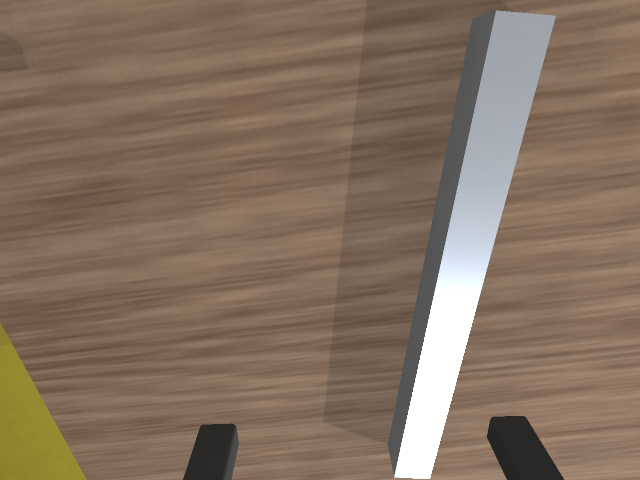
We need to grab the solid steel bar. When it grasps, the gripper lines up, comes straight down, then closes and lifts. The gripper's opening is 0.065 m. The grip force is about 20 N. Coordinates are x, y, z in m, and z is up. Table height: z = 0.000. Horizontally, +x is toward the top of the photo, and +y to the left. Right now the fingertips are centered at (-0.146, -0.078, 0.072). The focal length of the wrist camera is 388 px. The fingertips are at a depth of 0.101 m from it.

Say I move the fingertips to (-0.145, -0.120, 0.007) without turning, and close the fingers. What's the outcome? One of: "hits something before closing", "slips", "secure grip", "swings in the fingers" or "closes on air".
secure grip

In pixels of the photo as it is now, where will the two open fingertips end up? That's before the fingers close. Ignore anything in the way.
(368, 296) and (524, 292)
